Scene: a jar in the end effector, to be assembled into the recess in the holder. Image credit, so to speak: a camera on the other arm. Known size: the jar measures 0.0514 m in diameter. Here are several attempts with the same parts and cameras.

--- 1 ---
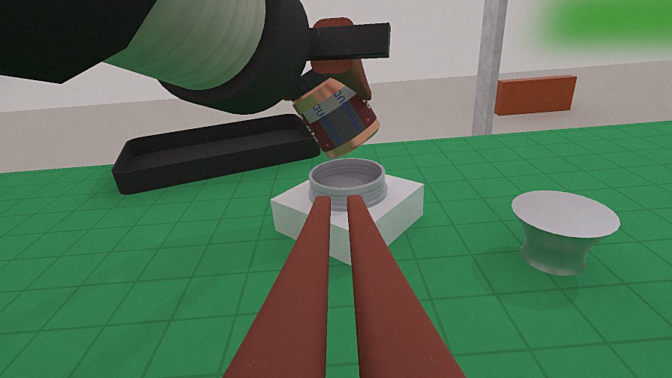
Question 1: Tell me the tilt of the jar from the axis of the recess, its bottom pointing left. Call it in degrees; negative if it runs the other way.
-28

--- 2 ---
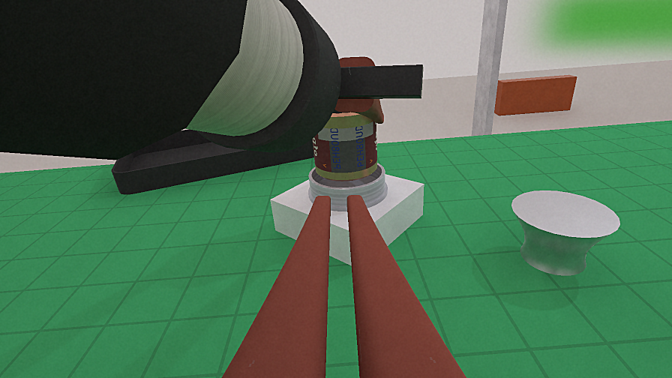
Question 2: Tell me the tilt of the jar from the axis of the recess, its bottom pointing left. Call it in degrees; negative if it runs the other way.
0
